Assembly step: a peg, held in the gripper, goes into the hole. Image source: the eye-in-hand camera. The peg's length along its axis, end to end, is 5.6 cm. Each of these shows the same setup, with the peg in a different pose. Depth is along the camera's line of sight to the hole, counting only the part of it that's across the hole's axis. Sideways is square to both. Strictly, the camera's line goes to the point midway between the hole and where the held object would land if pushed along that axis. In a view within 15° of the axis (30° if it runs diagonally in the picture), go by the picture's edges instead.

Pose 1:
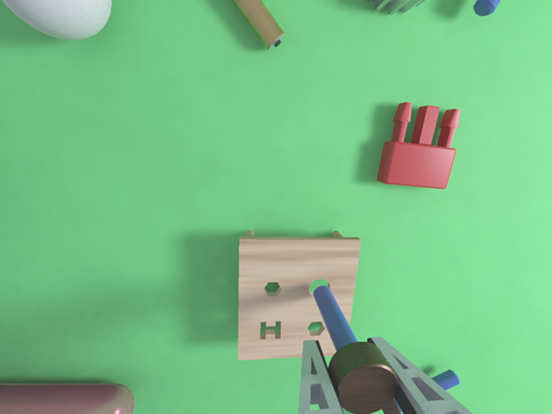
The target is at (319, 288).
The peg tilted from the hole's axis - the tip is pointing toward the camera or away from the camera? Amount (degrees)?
0°

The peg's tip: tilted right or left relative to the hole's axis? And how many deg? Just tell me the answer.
0°

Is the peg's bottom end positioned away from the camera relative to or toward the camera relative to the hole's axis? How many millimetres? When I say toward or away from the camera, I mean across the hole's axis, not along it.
0.0 mm
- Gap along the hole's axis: 3.7 mm

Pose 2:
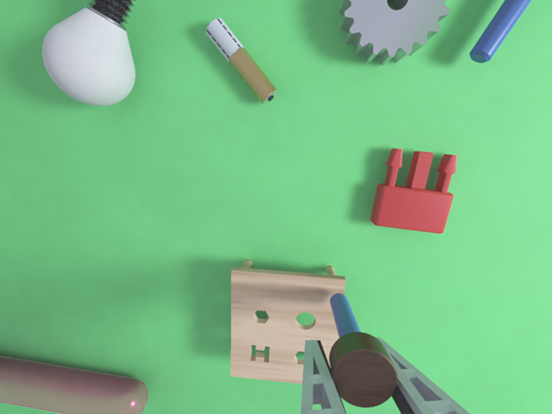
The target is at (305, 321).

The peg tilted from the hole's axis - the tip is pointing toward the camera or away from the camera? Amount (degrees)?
Away, 8°

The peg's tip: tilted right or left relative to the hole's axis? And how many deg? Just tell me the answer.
Left, 1°

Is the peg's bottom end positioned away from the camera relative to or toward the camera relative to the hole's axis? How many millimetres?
Toward, 14.6 mm
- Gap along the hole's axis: 5.1 mm
